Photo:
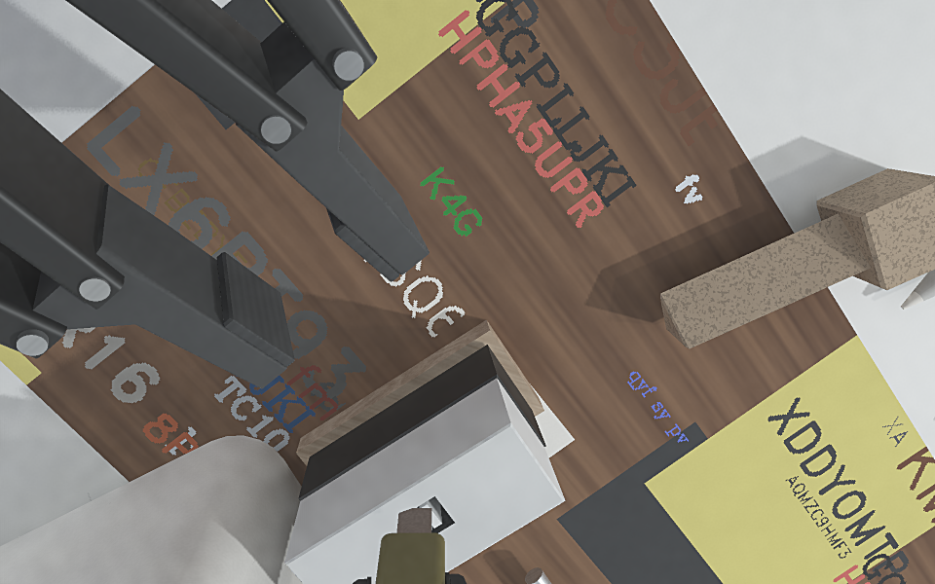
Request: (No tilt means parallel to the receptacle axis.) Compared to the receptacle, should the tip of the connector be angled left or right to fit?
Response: Left.
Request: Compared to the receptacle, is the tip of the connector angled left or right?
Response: Right.
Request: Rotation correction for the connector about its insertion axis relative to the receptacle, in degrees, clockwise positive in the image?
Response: -33
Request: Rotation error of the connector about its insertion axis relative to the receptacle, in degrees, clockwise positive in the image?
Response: +33
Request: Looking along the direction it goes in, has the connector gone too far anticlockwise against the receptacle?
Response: No
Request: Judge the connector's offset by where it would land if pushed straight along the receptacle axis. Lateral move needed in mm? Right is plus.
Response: 3.5 mm
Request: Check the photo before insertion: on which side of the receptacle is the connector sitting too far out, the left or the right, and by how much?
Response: The left, 3.5 mm
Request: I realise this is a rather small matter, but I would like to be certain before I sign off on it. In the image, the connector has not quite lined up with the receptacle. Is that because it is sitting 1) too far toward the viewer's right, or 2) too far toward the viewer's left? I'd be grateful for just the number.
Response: 2
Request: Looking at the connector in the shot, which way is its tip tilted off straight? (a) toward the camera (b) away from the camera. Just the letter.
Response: a
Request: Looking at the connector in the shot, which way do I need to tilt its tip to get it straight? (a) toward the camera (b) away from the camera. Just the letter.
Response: b
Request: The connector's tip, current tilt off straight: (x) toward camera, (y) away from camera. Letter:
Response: x
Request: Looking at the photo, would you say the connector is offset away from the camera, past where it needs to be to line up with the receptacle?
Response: No
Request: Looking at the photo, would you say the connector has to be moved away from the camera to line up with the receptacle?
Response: Yes
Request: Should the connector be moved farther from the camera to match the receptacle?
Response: Yes
